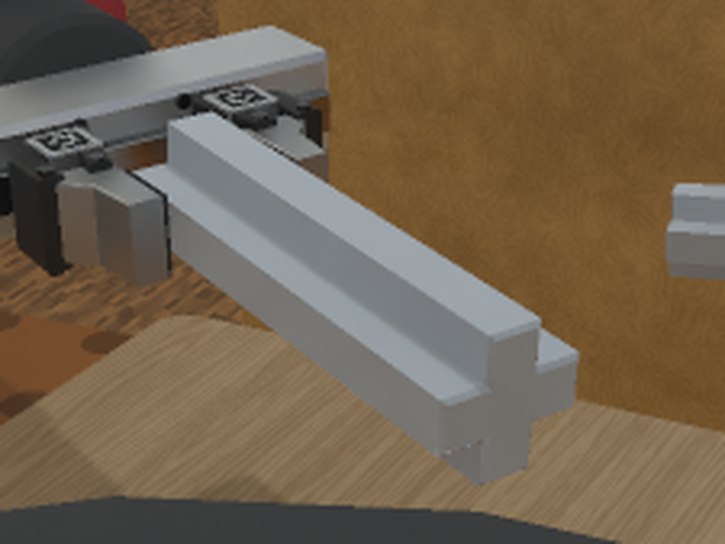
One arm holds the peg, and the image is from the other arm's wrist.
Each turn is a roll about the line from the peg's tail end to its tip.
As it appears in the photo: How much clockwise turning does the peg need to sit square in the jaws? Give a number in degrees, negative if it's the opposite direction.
-1
